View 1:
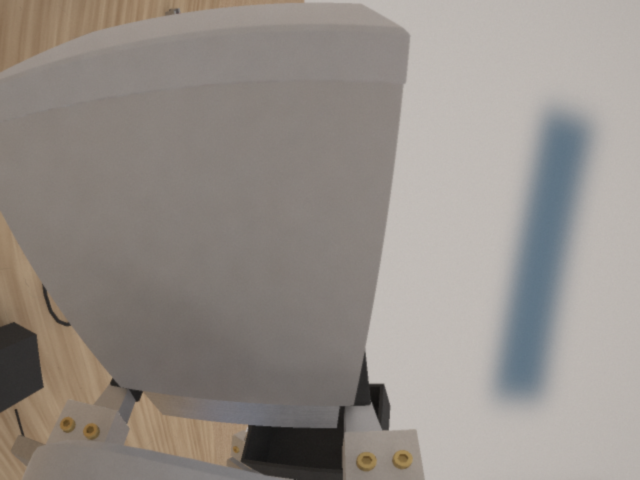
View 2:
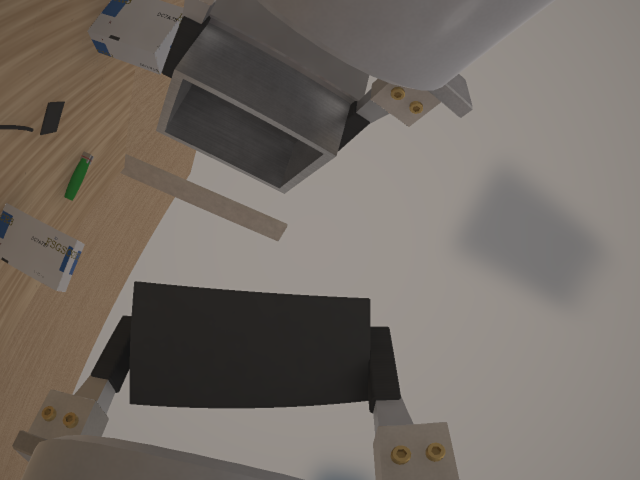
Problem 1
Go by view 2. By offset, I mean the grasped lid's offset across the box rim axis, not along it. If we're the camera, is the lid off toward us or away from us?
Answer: away from us

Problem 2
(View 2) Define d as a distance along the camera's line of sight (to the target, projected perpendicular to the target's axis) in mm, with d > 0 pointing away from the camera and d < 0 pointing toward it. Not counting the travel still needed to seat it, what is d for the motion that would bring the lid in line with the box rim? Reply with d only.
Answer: -3.9

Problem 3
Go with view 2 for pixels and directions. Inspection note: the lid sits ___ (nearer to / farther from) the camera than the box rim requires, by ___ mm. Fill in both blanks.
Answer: Farther from, 3.9 mm

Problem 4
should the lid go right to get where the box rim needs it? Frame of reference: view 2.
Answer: no

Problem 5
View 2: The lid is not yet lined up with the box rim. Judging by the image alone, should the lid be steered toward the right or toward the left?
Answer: Toward the left

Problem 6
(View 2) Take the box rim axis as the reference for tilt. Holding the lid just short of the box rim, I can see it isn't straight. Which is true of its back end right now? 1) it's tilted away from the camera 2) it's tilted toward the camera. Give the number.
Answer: 1

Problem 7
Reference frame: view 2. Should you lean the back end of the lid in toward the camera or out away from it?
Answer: toward

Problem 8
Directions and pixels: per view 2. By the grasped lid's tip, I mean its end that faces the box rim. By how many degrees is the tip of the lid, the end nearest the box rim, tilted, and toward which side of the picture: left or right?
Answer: 15° to the left

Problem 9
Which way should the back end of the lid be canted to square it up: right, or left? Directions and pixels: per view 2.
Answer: It should be canted left.
